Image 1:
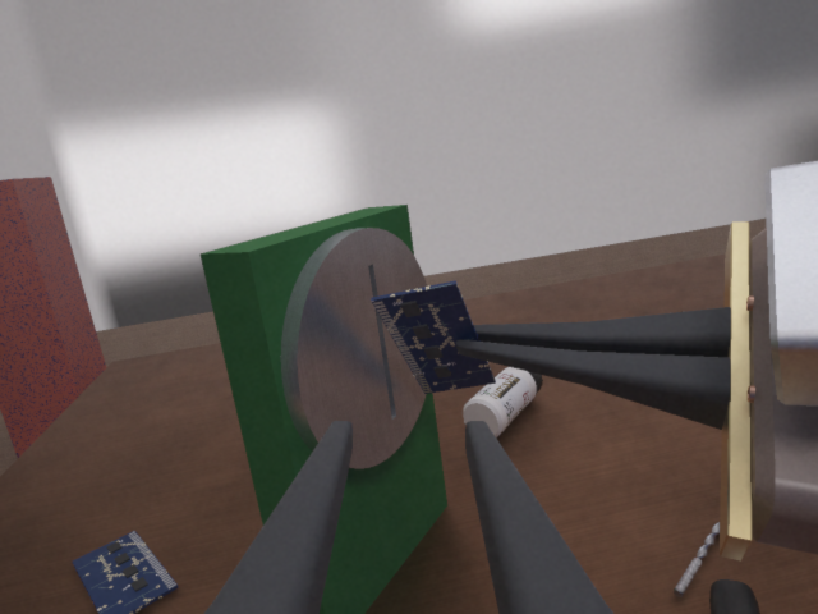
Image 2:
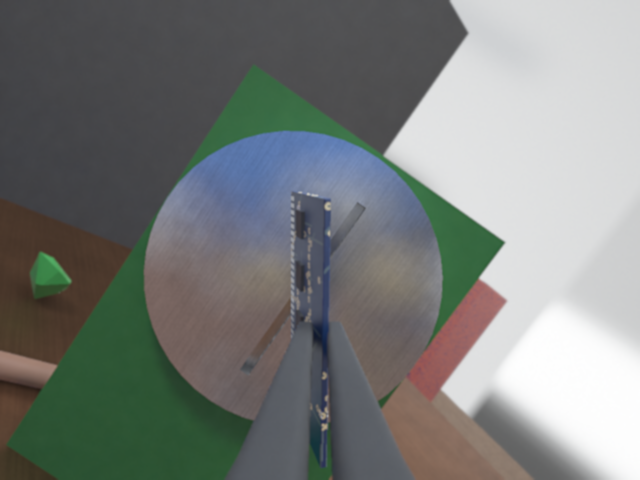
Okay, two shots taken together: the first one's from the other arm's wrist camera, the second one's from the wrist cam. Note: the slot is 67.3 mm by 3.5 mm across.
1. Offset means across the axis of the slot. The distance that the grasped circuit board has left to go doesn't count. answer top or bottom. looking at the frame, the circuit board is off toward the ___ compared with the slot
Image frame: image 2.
bottom

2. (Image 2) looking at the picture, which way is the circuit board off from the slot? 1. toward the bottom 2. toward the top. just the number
1

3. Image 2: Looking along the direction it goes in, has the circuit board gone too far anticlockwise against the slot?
Yes

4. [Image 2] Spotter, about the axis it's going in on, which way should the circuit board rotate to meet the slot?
Clockwise

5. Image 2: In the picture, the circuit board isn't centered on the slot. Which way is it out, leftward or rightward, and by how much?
Leftward, 1.9 mm

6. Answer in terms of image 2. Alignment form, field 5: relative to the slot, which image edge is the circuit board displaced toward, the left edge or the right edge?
Left edge

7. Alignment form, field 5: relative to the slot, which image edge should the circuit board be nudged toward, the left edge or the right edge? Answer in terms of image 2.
Right edge

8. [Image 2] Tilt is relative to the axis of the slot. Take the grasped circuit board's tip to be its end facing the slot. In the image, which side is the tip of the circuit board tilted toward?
Left

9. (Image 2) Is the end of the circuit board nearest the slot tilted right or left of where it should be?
left

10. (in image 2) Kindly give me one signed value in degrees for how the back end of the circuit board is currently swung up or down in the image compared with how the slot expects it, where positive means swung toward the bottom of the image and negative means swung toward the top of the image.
+5°
